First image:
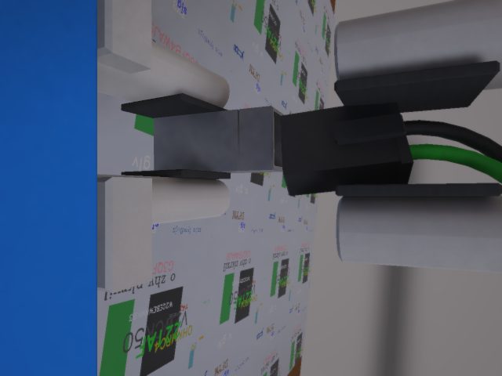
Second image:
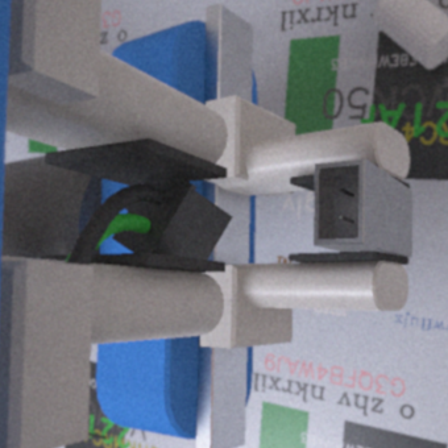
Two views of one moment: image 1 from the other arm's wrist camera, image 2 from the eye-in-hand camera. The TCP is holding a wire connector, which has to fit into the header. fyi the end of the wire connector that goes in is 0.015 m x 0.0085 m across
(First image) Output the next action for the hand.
Swing the wire connector's back end 4° toward the bottom of the picture and 11° to the near side, pivoting on its tip. Turn it 29° counterclockwise, as seen from its back end. Shift the wire connector 3.9 mm toward the top of the picture and 29.1 mm to the far side. Then slide it straight in.

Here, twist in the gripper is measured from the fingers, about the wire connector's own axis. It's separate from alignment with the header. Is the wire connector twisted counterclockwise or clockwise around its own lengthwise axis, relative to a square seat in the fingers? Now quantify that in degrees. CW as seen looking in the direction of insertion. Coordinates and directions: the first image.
Clockwise, 30°
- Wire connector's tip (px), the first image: (284, 155)
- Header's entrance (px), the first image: (279, 140)
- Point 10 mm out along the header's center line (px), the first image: (312, 138)
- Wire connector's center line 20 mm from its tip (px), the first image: (383, 142)
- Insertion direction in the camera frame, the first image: [-0.92, 0.01, 0.39]
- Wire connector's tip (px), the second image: (201, 237)
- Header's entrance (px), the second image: (338, 202)
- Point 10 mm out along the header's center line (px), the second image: (320, 195)
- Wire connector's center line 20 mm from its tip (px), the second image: (159, 215)
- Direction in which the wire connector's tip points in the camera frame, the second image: [0.30, 0.15, 0.94]
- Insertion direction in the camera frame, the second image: [0.47, 0.05, 0.88]
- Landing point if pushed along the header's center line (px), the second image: (225, 241)
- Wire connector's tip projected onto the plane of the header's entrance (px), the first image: (240, 157)

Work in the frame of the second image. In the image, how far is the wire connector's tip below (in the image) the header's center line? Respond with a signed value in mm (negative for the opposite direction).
15.1

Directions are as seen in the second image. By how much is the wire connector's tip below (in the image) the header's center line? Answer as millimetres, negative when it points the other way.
15.1

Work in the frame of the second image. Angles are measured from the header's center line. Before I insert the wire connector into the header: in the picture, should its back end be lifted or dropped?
Dropped
